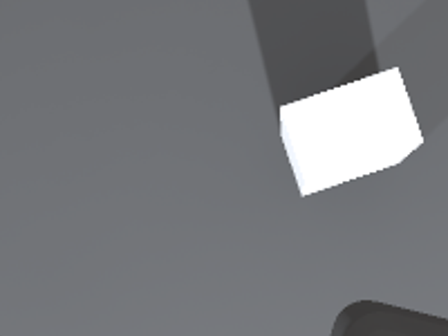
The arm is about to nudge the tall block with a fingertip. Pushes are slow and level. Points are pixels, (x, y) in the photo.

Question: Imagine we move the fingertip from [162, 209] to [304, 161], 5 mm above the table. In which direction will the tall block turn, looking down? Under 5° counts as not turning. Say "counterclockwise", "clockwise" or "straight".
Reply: straight
